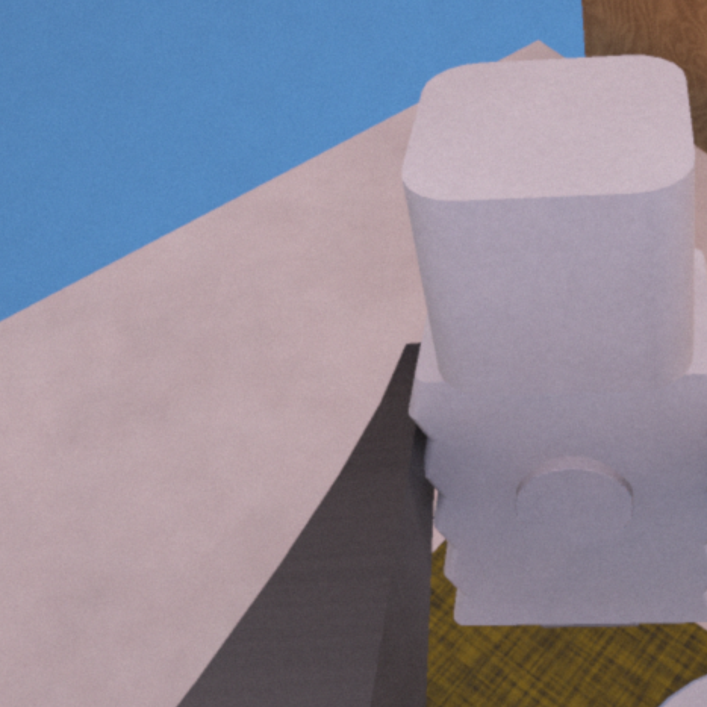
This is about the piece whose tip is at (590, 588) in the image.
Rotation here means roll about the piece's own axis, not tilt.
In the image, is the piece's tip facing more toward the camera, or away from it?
Away
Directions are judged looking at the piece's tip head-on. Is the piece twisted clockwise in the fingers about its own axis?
No
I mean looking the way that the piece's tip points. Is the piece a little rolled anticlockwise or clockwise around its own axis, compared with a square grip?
Clockwise
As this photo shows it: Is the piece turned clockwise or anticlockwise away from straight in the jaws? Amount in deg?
Clockwise, 4.0°
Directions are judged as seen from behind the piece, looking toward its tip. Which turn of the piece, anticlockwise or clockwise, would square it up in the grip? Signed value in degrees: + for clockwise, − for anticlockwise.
-4.0
